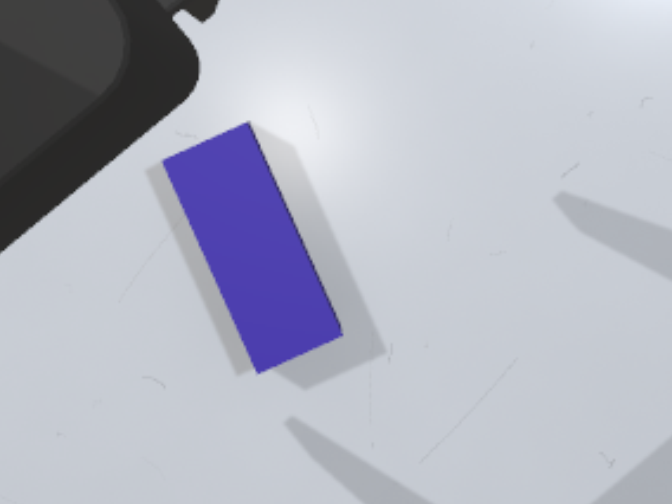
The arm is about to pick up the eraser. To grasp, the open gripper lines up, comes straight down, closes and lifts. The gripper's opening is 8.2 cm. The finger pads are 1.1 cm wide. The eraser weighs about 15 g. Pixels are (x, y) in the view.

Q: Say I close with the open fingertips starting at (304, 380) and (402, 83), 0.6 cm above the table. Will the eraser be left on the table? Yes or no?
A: Yes
